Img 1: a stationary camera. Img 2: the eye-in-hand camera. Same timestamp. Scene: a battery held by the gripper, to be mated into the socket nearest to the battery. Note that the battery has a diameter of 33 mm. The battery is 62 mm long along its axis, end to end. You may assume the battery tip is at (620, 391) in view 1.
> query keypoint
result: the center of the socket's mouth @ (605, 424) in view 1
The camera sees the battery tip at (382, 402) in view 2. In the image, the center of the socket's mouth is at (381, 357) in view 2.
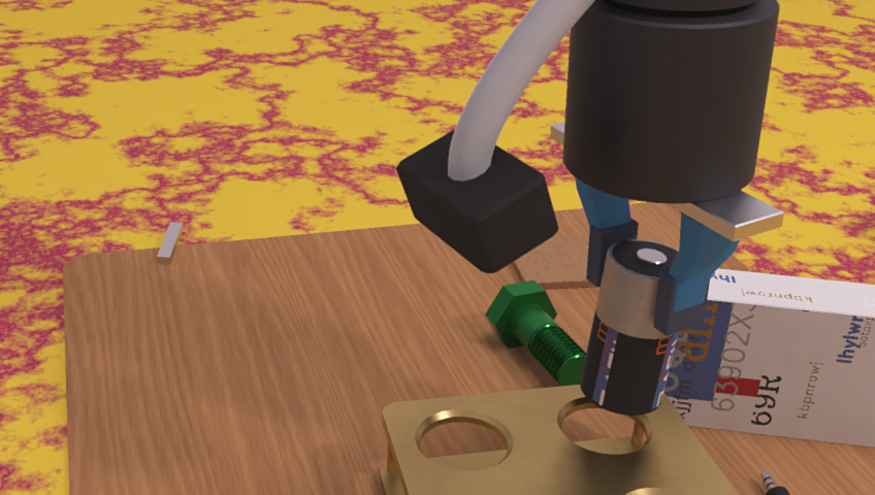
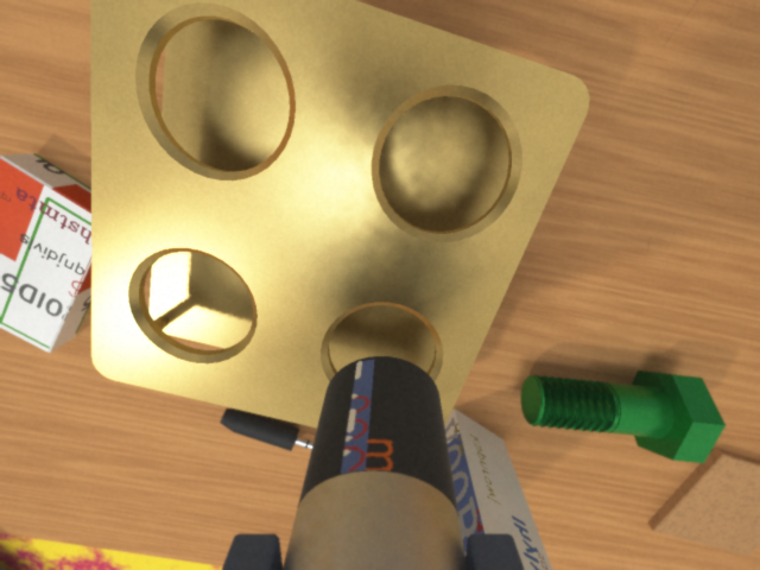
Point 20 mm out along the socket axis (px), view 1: (611, 383)
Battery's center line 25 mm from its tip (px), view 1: (632, 339)
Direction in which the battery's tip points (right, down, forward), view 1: [-0.11, 0.89, 0.44]
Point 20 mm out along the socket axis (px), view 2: (380, 399)
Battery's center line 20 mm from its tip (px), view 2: (380, 461)
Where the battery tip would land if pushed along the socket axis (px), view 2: (383, 373)
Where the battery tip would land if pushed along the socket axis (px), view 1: (615, 419)

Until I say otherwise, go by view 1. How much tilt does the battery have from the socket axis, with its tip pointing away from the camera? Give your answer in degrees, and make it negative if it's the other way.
-1

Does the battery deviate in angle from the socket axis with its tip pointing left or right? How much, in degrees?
3° left

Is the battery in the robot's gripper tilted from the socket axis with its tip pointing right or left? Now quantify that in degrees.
3° left

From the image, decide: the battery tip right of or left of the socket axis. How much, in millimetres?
4.1 mm right

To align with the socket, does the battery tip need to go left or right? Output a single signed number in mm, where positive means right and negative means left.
-4.1

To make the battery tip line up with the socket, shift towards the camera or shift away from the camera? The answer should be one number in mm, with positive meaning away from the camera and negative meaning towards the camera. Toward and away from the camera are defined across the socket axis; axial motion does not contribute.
-4.4
